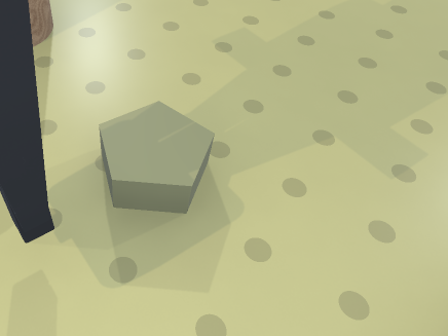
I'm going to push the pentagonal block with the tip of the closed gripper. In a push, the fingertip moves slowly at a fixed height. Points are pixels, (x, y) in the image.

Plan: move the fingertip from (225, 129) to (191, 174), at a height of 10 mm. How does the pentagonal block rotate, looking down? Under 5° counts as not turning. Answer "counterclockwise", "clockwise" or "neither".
clockwise
